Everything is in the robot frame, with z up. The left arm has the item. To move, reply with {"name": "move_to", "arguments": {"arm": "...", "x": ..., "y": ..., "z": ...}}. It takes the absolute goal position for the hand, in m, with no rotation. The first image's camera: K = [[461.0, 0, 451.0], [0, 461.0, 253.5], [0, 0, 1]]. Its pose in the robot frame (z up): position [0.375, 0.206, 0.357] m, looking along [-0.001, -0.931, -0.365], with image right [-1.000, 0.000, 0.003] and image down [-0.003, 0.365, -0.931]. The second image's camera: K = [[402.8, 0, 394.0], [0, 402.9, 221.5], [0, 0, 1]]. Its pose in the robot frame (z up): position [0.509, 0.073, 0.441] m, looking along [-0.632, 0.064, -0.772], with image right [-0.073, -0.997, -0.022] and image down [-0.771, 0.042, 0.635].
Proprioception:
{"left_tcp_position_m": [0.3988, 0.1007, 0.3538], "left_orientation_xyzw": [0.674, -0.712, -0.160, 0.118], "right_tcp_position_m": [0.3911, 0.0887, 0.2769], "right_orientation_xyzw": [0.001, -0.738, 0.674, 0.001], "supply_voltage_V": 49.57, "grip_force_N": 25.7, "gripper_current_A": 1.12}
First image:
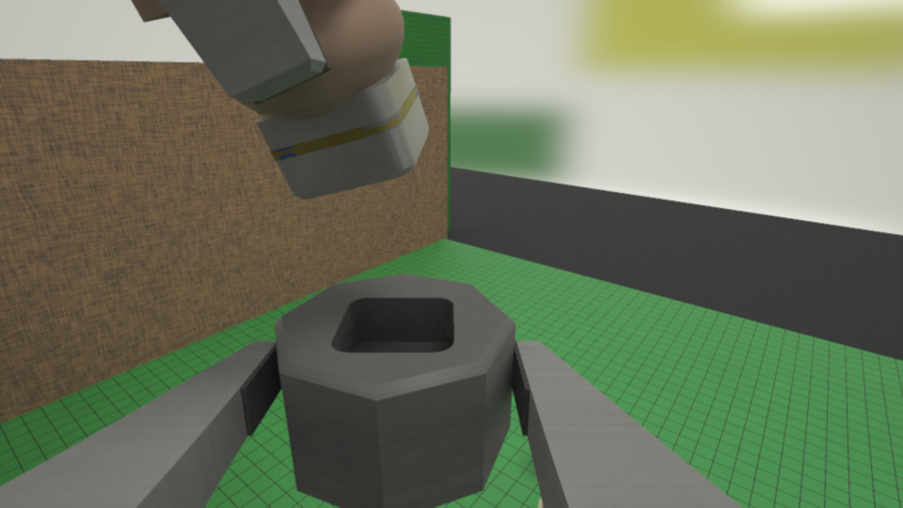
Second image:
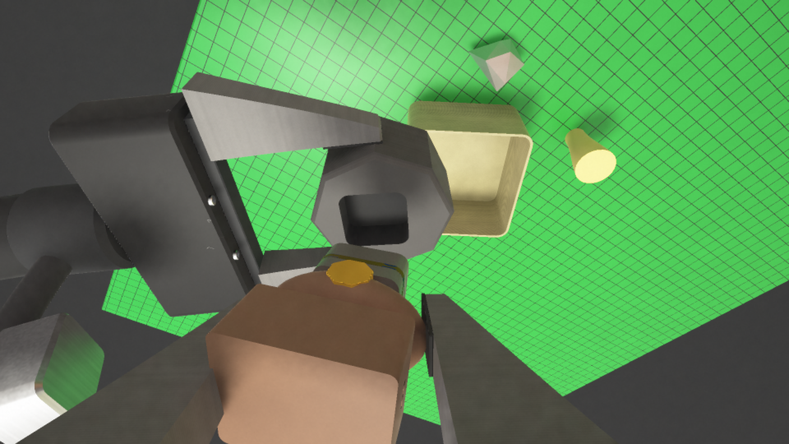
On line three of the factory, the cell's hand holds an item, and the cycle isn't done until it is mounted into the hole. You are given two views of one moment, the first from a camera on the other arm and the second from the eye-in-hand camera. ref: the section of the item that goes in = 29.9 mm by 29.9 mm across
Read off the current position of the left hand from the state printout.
[0.3988, 0.1007, 0.3538]
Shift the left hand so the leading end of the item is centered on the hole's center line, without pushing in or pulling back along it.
{"name": "move_to", "arguments": {"arm": "left", "x": 0.3931, "y": 0.1003, "z": 0.3538}}
